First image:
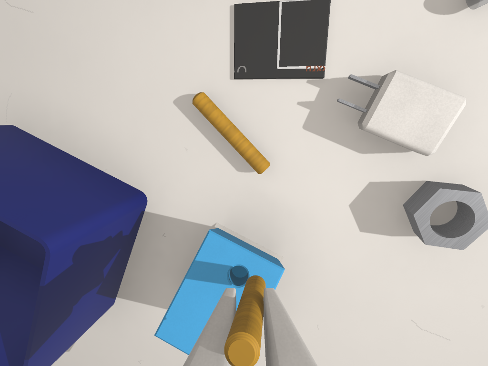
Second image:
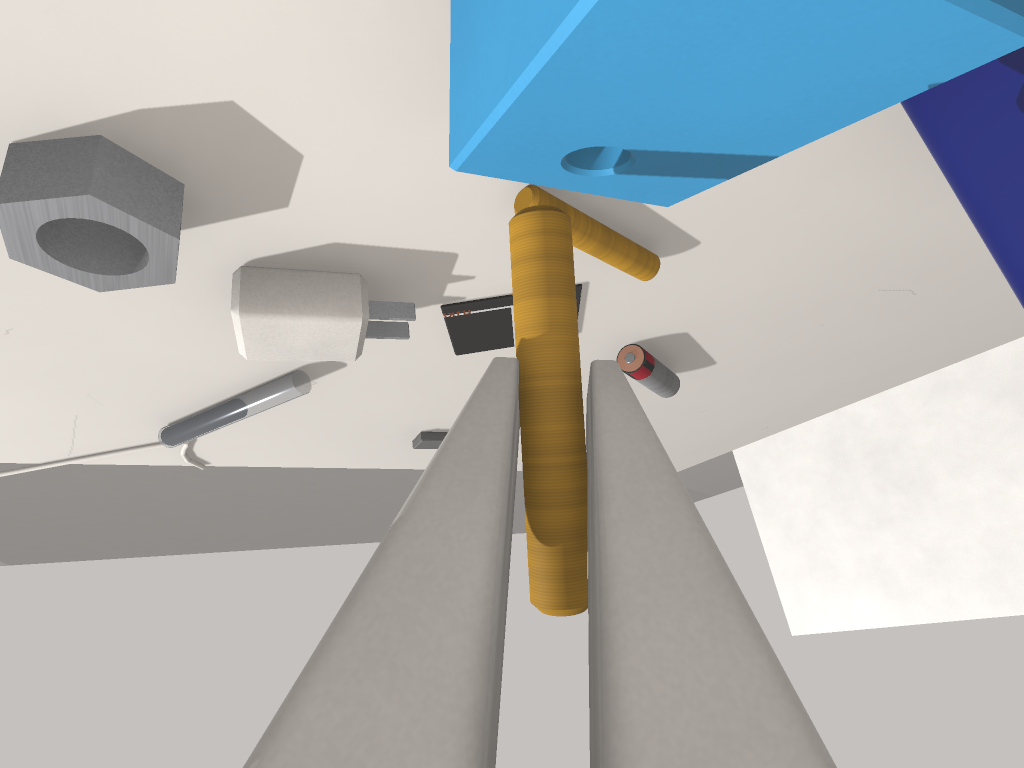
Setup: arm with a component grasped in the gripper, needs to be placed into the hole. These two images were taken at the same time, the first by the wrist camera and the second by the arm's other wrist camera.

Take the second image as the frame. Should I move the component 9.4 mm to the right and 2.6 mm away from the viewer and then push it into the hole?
Not yet. Tilt the component's back end 4° to the left and 4° away from the viewer, pivoting on its tip. Then make that move, and guide it straight in.
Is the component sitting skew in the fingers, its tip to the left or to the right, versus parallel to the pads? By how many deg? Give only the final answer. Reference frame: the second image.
5° left
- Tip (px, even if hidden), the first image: (255, 284)
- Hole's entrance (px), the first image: (238, 276)
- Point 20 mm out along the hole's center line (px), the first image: (235, 284)
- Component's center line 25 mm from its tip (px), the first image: (252, 303)
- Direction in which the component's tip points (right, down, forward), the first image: [0.09, 0.08, 0.99]
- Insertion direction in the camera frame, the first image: [0.02, 0.14, 0.99]
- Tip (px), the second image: (539, 214)
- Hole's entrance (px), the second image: (598, 162)
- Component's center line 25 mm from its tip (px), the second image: (548, 369)
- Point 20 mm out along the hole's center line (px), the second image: (596, 284)
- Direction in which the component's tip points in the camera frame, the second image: [-0.06, -1.00, 0.07]
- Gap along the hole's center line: 9.2 mm
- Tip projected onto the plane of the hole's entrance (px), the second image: (539, 157)
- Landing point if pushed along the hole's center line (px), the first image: (255, 280)
